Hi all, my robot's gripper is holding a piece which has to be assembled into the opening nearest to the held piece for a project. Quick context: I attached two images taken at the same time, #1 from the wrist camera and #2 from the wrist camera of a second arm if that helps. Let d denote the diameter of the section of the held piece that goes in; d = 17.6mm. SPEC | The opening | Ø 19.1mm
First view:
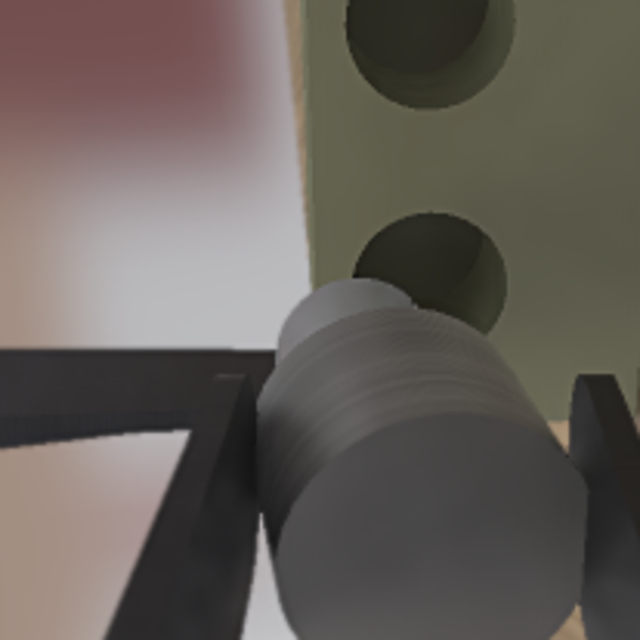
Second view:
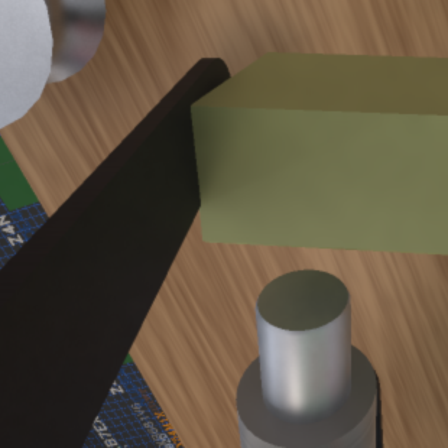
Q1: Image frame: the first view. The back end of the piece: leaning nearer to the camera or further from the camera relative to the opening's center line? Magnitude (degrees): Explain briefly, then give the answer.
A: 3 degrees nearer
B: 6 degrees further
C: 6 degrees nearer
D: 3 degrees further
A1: Tip at (352, 348)
30 mm back along its center line: (403, 474)
If it were straight, that would be at (366, 467)
The difference has a component of 15.6 px further from the camera
At about 9.51 px/mm, that's 15.6 / 9.51 = 1.6 mm
Its back end leans asin(1.6 / 30) = 3° that way, so its tip points nearer to the camera
=> D
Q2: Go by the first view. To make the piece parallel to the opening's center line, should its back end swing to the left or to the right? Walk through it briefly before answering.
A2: Tip at (352, 348)
30 mm back along its center line: (403, 474)
If it were straight, that would be at (366, 467)
The difference has a component of 35.3 px to the right
At about 10.67 px/mm, that's 35.3 / 10.67 = 3.3 mm
Its back end leans asin(3.3 / 30) = 6° that way, so its tip points to the left
=> Left
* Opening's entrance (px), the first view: (429, 288)
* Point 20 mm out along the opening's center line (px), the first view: (446, 349)
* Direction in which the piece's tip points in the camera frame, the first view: [-0.17, -0.46, 0.87]
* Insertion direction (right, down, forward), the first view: [-0.06, -0.43, 0.90]
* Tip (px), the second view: (303, 298)
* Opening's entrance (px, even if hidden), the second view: (325, 212)
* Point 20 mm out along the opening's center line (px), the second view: (328, 300)
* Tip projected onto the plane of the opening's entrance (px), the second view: (300, 236)
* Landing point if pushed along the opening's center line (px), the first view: (348, 309)
